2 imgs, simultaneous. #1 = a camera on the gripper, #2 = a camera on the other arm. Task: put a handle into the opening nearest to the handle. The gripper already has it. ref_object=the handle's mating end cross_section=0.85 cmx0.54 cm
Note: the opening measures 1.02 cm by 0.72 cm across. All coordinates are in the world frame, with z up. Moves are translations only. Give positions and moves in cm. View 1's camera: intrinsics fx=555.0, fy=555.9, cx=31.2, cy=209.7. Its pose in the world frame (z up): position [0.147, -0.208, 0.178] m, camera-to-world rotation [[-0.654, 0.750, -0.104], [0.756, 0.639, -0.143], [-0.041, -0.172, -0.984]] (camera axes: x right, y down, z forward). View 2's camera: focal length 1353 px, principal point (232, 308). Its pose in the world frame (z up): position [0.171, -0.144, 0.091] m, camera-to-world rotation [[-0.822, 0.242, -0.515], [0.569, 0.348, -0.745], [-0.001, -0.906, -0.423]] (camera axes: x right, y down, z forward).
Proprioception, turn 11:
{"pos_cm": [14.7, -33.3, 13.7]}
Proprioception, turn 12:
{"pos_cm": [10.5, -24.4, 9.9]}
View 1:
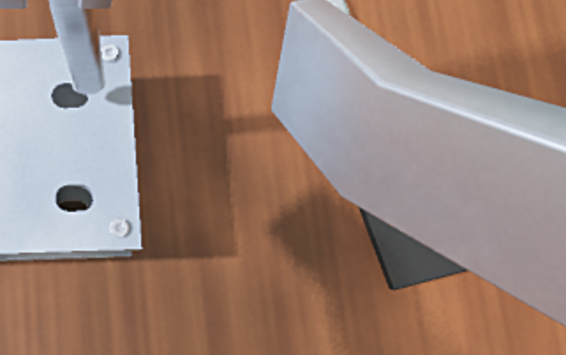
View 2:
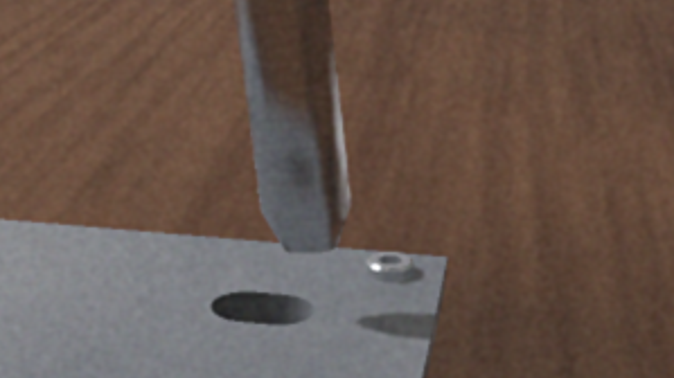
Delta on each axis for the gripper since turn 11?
[-4.2, 8.9, -3.8]
